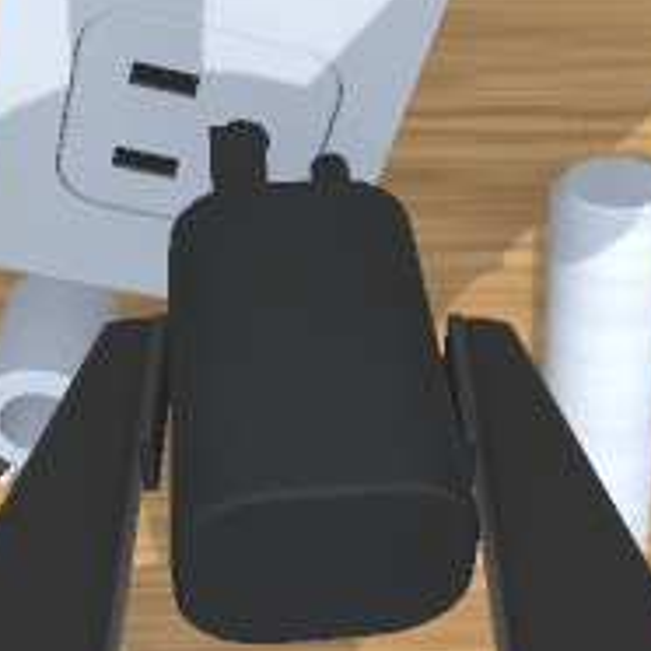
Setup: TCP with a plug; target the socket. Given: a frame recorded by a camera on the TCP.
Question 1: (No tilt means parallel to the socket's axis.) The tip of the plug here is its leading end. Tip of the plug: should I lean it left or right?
Right.

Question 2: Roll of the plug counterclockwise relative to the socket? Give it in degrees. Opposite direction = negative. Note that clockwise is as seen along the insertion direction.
+15

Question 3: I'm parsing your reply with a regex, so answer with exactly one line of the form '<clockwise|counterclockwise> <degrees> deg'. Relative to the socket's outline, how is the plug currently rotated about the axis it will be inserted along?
counterclockwise 15 deg

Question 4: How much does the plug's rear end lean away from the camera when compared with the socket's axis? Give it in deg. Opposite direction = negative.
+1

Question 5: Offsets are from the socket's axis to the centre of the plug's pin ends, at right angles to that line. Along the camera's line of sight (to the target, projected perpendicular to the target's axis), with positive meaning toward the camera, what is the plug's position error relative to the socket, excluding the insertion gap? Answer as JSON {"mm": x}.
{"mm": -1.5}
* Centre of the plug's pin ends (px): (280, 168)
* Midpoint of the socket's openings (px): (196, 131)
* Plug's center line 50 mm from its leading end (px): (320, 524)
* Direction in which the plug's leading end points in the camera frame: [-0.09, -0.65, 0.76]
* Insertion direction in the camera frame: [0.00, -0.63, 0.78]
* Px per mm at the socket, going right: 8.2
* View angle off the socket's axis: 36 degrees
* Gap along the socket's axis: 0.0041 m
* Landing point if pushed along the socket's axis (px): (281, 148)
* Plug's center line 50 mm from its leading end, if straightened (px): (270, 514)
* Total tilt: 5 degrees
